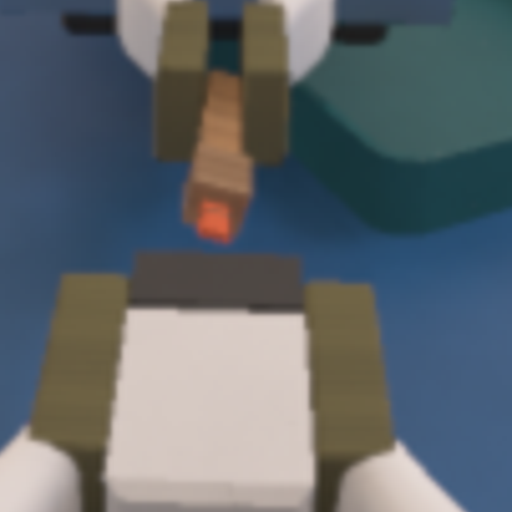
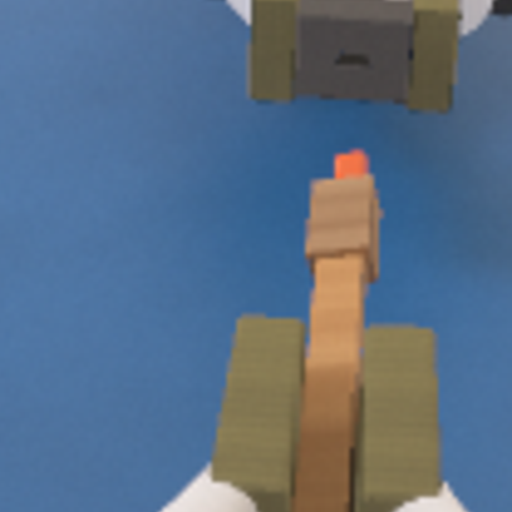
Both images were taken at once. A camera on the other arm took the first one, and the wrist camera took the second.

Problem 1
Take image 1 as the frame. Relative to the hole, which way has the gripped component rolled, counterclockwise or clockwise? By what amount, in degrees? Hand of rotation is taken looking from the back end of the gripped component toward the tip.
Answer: Hard to tell from this view: somewhere between 1.0° counterclockwise and 39.0° counterclockwise. A closer look or another angle would help.

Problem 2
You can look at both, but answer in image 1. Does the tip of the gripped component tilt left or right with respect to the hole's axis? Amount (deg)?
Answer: left, 0.3°

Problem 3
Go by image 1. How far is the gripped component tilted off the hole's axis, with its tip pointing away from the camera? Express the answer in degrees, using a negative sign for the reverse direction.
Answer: -8.7

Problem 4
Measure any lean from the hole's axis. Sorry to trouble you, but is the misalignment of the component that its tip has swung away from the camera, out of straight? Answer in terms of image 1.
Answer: No

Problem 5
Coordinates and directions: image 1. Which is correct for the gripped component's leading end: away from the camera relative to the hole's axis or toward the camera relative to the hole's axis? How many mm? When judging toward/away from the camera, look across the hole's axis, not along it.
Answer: away, 5.6 mm

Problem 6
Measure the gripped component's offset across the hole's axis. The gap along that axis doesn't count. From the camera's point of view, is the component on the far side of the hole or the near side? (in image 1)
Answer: The far side
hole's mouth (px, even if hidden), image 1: [216, 301]
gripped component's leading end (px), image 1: [214, 235]
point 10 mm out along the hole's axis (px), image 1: [218, 254]
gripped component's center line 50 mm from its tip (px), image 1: [221, 114]
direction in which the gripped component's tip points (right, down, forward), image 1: [-0.03, 0.35, -0.94]
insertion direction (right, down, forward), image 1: [-0.03, 0.49, -0.87]
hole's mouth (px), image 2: [352, 60]
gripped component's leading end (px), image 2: [350, 156]
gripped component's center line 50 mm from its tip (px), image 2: [330, 418]
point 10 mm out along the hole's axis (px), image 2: [350, 87]
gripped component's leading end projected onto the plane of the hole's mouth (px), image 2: [354, 89]
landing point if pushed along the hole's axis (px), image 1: [210, 335]

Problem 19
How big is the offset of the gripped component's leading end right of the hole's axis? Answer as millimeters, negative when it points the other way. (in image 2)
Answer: 0.6
